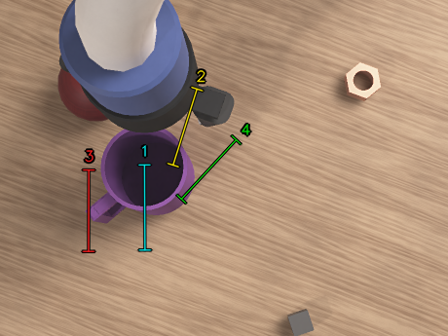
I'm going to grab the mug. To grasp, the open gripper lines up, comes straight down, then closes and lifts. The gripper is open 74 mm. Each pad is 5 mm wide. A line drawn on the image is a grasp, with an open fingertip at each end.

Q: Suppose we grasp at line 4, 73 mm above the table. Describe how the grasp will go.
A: A finger hits the mug on the way in.
